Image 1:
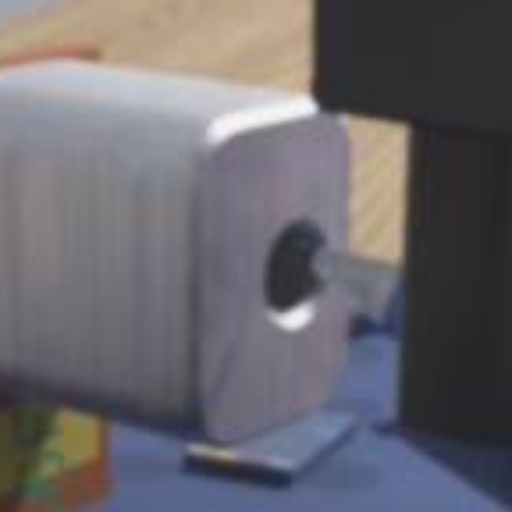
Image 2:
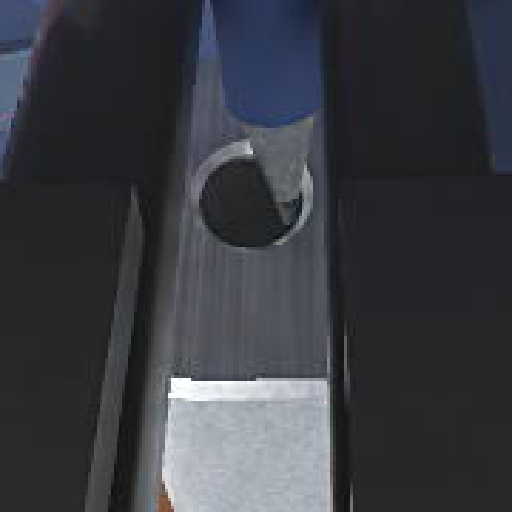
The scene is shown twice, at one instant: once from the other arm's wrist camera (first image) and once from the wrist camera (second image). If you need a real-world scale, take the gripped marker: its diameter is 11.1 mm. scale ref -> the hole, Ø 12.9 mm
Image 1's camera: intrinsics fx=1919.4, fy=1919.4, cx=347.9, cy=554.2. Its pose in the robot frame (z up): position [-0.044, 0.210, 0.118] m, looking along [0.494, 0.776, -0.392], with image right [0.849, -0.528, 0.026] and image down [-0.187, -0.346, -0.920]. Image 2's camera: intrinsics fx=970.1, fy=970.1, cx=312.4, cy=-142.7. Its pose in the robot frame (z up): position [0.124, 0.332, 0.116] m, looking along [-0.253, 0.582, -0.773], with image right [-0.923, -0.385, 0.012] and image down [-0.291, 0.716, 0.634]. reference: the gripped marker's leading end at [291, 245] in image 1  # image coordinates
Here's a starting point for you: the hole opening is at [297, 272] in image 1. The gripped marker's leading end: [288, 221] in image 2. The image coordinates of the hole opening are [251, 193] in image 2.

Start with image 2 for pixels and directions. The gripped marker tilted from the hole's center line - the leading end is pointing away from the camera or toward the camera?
toward
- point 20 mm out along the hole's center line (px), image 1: [418, 297]
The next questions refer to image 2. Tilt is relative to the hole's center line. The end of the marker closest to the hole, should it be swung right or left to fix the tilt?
It should be swung left.
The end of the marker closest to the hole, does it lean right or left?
It leans right.
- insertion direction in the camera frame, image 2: [0.01, 0.77, 0.63]
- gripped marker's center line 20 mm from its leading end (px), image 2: [274, 84]
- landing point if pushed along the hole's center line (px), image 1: [277, 242]
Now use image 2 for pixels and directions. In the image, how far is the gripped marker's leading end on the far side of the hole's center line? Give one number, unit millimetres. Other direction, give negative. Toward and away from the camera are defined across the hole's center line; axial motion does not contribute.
-5.5
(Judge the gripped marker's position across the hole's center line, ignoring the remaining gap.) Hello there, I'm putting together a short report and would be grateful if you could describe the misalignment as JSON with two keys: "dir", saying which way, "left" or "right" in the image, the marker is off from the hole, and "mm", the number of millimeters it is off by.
{"dir": "right", "mm": 4.2}
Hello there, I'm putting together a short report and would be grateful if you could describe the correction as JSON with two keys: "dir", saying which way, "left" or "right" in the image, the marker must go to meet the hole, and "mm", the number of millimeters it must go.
{"dir": "left", "mm": 4.2}
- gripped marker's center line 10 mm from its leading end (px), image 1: [351, 274]
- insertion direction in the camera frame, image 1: [-0.82, -0.24, 0.52]
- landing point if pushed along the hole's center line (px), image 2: [289, 232]
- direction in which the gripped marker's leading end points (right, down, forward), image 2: [0.07, 0.90, 0.43]
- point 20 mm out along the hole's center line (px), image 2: [241, 92]
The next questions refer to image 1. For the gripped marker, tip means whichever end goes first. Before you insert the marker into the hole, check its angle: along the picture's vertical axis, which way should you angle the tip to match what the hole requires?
Down
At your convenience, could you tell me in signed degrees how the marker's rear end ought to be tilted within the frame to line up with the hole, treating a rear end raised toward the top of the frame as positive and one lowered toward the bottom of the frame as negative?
+12.5°
